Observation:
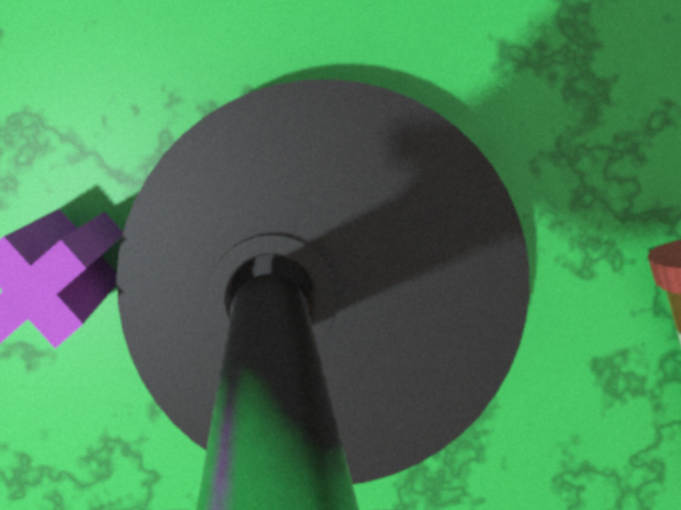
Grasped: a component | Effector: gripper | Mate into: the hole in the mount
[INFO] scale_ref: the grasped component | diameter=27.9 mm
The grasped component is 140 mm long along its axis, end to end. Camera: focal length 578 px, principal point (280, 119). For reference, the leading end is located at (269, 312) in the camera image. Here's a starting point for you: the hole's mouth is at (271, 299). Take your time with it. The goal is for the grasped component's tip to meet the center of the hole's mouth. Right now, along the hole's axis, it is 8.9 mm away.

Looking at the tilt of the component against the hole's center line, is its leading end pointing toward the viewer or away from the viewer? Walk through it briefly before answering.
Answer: Leading end at (269, 312)
50 mm back along its center line: (271, 370)
If it were straight, that would be at (265, 380)
The difference has a component of 9.9 px toward the viewer
At about 3.57 px/mm, that's 9.9 / 3.57 = 2.8 mm
Its back end leans asin(2.8 / 50) = 3° that way, so its leading end points away from the viewer
So: away

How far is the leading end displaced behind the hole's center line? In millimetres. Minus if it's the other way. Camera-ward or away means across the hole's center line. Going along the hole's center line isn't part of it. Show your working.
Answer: Leading end at (269, 312), hole at (271, 299)
Gap along the axis ≈ 8.9 mm
Pushed straight in, it lands at (269, 303)
Its miss has a component of 4.3 px away from the viewer
Scale that way ≈ 2.62 px/mm
Offset = 4.3 / 2.62 = 1.6 mm
So: 1.6

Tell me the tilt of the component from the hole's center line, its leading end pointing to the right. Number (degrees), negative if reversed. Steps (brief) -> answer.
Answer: Leading end at (269, 312)
50 mm back along its center line: (271, 370)
If it were straight, that would be at (265, 380)
The difference has a component of 5.3 px to the right
At about 3.64 px/mm, that's 5.3 / 3.64 = 1.5 mm
Its back end leans asin(1.5 / 50) = 2° that way, so its leading end points to the left
So: -2
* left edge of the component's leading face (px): (230, 310)
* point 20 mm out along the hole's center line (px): (270, 319)
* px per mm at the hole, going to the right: 2.7
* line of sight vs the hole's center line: 20°
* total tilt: 4°
